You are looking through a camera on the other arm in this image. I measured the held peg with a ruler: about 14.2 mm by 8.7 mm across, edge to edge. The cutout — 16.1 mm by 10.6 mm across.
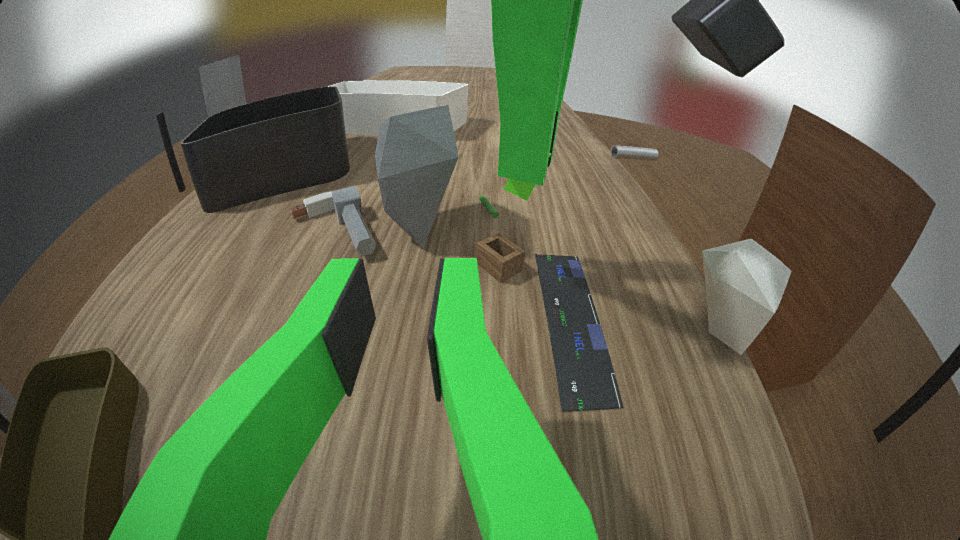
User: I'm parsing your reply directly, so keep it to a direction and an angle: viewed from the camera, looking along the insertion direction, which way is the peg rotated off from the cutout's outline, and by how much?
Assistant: counterclockwise 32°
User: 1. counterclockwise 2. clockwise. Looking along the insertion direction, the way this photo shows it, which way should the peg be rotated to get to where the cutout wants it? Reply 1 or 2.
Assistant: 2
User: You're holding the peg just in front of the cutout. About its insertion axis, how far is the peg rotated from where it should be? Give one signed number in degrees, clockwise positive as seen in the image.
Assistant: -32°
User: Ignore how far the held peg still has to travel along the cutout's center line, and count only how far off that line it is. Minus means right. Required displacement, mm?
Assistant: 5 mm
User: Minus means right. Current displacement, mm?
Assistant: -5 mm
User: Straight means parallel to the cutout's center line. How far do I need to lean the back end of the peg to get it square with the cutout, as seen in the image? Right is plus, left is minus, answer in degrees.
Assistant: -17°
